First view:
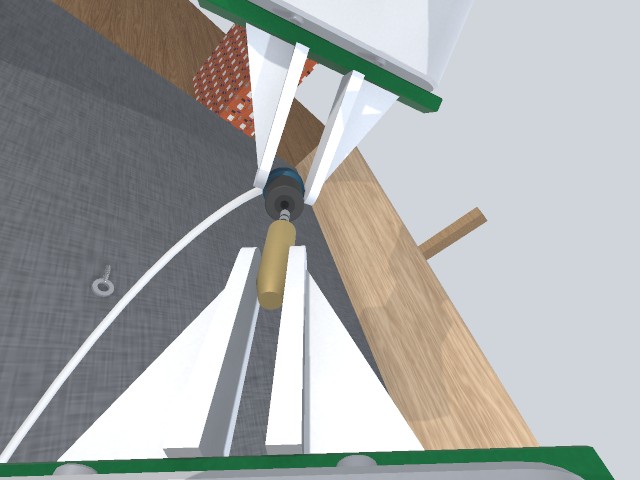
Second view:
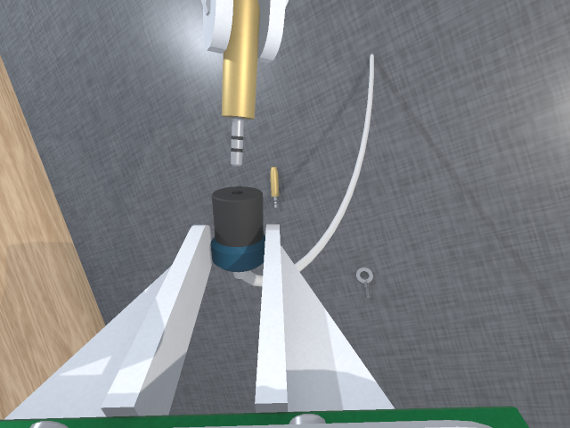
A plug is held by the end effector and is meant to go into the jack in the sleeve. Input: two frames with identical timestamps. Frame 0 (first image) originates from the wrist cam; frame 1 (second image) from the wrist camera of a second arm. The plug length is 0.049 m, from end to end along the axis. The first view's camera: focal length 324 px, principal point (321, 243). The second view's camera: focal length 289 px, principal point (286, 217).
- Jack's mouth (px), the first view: (284, 204)
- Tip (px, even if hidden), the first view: (285, 213)
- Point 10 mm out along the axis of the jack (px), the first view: (285, 214)
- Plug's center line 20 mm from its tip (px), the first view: (280, 241)
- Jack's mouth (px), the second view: (237, 192)
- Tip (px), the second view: (236, 165)
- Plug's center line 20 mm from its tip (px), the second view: (239, 95)
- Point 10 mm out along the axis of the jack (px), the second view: (236, 160)
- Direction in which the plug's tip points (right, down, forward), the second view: [-0.08, 0.97, 0.25]
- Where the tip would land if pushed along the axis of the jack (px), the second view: (237, 192)
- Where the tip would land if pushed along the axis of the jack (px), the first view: (284, 205)
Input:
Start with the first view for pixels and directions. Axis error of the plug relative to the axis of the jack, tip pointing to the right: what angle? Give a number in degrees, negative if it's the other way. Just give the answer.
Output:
+6
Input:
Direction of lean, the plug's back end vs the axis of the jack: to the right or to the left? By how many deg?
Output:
6° left
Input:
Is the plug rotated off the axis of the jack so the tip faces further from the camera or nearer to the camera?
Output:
Nearer
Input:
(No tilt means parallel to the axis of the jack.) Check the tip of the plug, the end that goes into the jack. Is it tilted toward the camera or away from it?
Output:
Toward the camera
